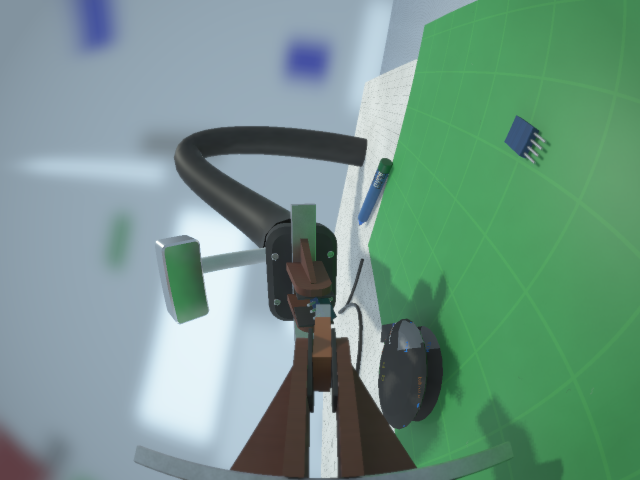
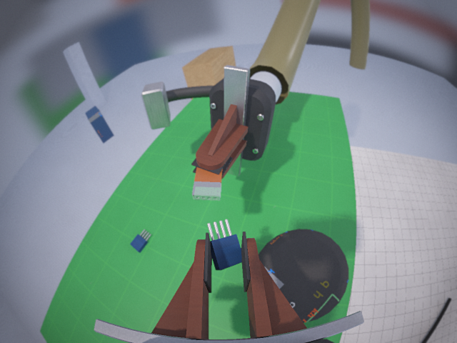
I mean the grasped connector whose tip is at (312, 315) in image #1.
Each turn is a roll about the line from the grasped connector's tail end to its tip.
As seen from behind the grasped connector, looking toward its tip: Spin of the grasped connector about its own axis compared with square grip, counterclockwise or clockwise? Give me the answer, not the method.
Clockwise
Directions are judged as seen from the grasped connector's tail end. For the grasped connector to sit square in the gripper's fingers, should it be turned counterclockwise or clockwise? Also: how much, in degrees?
32° counterclockwise
